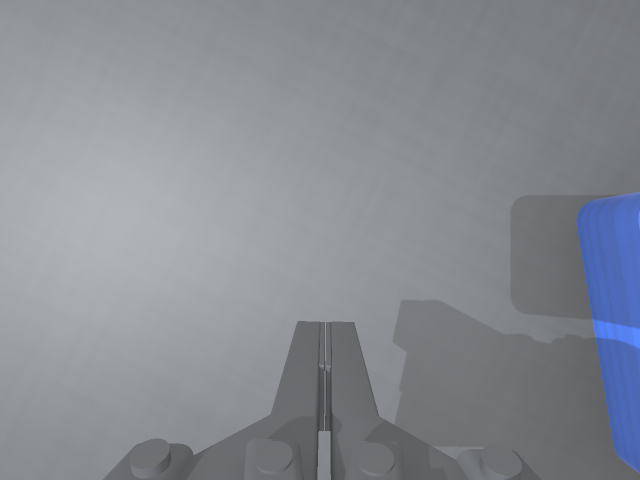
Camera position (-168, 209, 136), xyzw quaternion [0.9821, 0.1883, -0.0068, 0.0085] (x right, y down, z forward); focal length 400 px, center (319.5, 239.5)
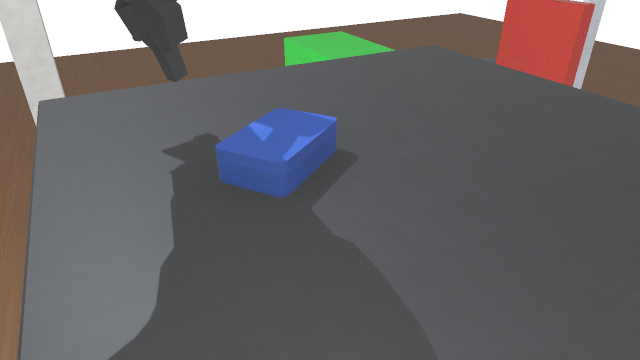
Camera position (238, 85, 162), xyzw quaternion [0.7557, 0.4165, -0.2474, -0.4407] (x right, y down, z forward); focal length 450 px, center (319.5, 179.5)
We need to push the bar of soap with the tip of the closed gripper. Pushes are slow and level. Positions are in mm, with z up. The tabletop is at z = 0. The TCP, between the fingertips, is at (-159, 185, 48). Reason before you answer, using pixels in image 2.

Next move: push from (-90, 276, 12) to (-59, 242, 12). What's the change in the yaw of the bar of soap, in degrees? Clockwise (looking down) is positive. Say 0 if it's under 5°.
Center of mass: (280, 147)
Path: (307, 118) to (289, 138)
The line of the push goes through the center of mass.
That leaves almost no lever to turn it.
Answer: 0
